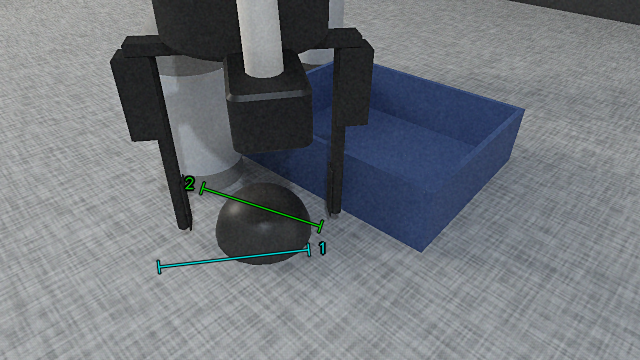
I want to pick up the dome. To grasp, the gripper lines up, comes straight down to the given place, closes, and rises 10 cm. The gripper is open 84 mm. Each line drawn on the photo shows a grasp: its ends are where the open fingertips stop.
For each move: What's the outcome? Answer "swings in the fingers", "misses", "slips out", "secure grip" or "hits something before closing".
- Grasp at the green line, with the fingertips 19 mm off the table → slips out
